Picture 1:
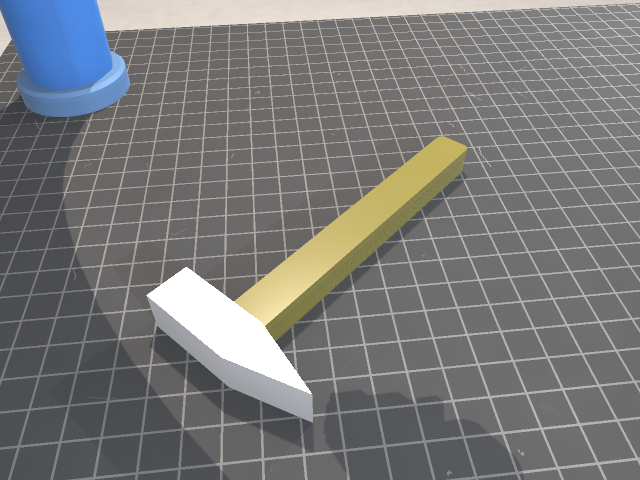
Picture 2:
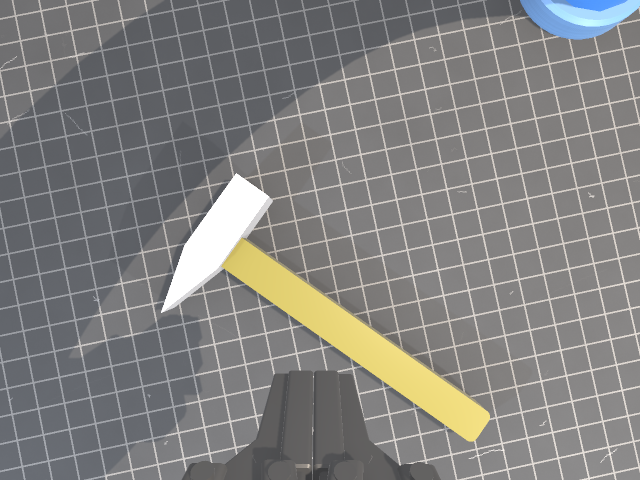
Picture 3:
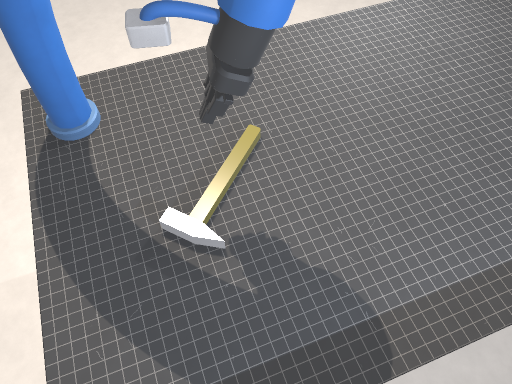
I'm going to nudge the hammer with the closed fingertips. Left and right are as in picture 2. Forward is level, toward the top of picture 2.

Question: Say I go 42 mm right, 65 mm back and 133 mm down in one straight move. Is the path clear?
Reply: Yes
